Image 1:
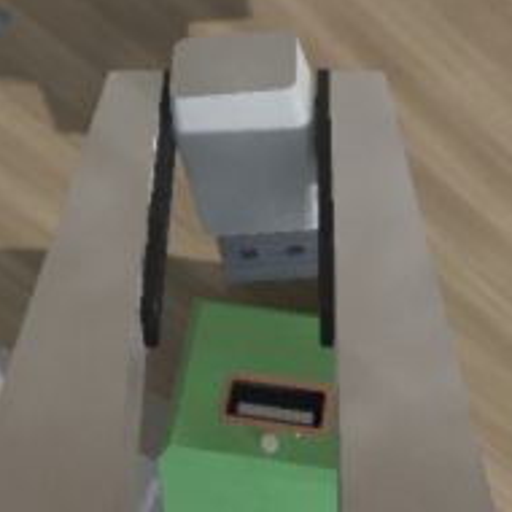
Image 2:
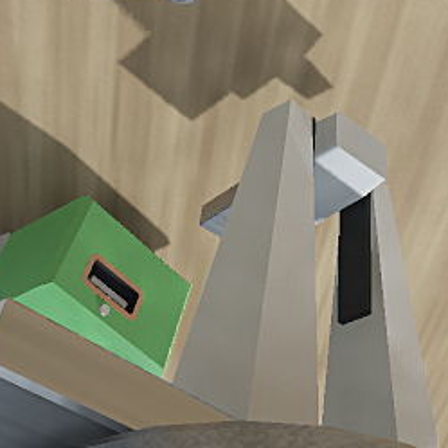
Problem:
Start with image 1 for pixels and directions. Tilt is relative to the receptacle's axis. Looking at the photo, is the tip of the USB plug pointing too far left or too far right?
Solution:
It's pointing too far right.
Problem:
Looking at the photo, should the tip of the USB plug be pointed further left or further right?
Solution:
It should be pointed further left.
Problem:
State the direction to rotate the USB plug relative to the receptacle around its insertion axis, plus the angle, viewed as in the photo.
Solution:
clockwise, 9°
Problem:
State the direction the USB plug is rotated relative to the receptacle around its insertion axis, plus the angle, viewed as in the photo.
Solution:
counterclockwise, 9°
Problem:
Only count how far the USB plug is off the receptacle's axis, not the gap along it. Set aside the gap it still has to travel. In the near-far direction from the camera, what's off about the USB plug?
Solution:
It's too far from the camera.
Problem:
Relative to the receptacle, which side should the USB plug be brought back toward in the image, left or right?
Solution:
Left
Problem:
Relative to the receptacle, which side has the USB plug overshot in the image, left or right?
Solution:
Right
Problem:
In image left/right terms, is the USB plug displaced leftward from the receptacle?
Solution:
No
